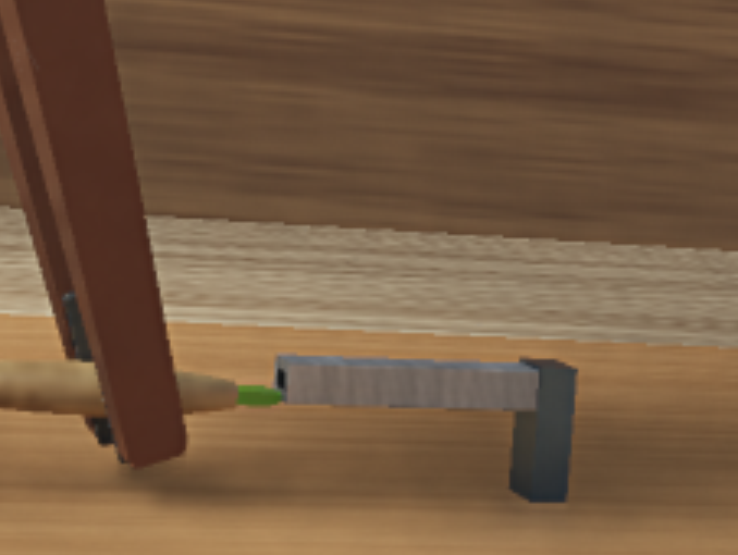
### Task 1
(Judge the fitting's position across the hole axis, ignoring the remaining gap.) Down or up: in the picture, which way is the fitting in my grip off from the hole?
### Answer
down

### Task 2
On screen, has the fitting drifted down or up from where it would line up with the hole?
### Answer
Down
